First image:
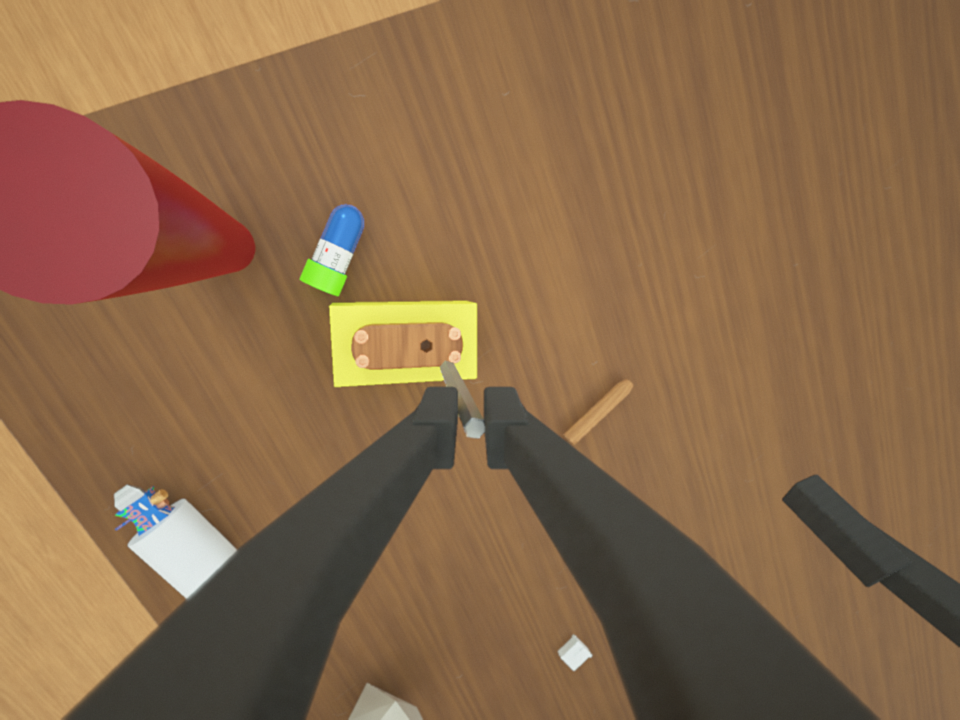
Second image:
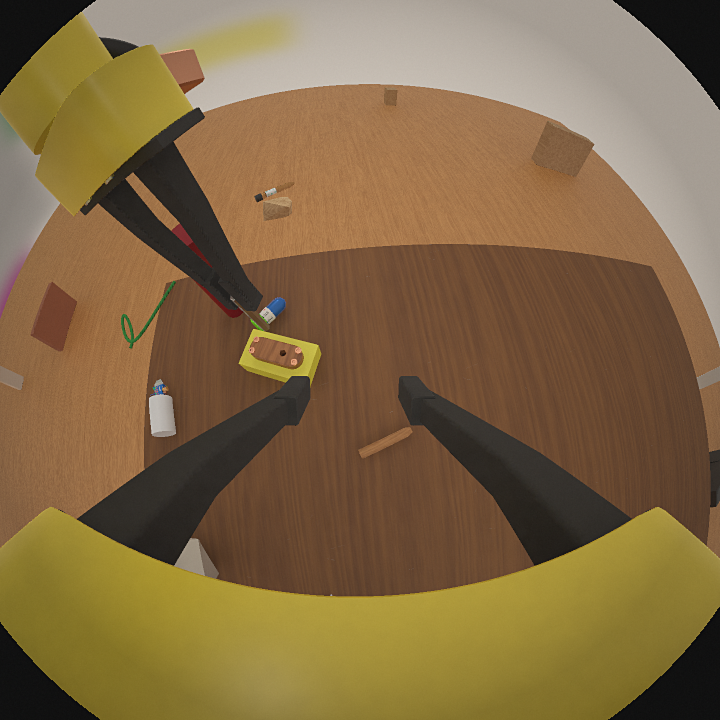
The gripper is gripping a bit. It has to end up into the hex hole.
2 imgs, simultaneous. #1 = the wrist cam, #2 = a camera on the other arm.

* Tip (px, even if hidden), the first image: [447, 368]
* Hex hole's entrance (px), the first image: [426, 346]
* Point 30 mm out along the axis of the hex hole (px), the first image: [436, 356]
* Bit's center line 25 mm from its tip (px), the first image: [457, 389]
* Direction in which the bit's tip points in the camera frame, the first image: [-0.19, -0.28, 0.94]
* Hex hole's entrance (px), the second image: [282, 353]
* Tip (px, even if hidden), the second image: [266, 327]
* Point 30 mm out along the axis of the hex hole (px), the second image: [274, 341]
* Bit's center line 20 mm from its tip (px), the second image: [256, 318]
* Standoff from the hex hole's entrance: 58 mm
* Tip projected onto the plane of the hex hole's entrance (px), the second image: [282, 353]
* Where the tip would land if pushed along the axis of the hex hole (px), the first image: [426, 346]
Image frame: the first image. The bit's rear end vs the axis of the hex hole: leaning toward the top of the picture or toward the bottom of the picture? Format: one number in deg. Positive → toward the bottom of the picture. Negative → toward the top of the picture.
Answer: 6
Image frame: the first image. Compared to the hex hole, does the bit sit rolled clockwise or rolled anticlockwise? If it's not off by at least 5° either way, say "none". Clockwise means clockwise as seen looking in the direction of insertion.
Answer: Anticlockwise
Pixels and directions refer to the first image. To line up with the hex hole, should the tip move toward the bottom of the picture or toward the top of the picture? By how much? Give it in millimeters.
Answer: 0 mm
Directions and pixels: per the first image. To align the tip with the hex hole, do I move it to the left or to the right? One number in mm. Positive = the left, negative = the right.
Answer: 0
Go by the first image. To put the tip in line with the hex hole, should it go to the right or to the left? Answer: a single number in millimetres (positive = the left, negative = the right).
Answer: 0
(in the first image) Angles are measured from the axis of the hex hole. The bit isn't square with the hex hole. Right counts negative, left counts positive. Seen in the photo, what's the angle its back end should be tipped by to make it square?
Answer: -3°
